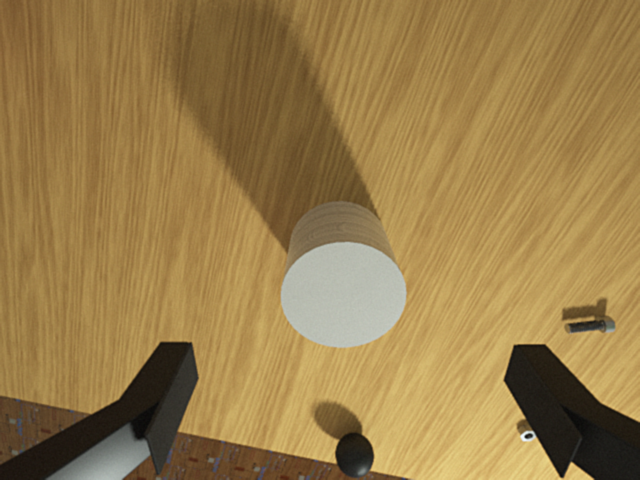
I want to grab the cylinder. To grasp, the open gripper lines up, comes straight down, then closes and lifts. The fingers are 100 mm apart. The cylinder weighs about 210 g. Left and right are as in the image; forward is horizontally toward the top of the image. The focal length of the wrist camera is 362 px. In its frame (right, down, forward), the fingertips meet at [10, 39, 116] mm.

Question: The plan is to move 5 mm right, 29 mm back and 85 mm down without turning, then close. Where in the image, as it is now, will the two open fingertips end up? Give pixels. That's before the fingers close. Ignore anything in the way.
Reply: [260, 290] and [436, 291]

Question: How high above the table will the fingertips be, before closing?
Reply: 57 mm

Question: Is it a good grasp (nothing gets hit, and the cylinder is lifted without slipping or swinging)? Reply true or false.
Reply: true
